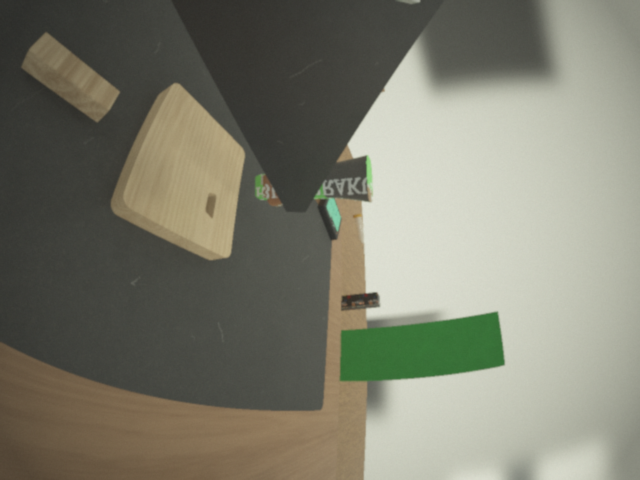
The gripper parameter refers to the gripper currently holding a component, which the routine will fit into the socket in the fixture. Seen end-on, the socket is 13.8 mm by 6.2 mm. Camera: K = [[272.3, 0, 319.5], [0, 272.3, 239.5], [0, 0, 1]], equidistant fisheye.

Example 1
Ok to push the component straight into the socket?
Not yet. Swing the component's rear end 9.4° up in the image, pivoting on its tip. Twist it 24.6° clockwise, as seen from its rear end. Move the component 1 mm down in the image and 11 mm towards the camera. Then guide it straight in.
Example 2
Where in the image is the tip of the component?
(258, 186)
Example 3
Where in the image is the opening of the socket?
(210, 204)
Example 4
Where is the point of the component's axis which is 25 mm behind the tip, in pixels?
(305, 182)
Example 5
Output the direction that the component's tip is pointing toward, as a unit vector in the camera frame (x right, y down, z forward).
[-0.95, 0.00, 0.30]
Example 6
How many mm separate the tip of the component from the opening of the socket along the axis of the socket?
23 mm
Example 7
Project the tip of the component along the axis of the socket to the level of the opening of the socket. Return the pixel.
(222, 197)
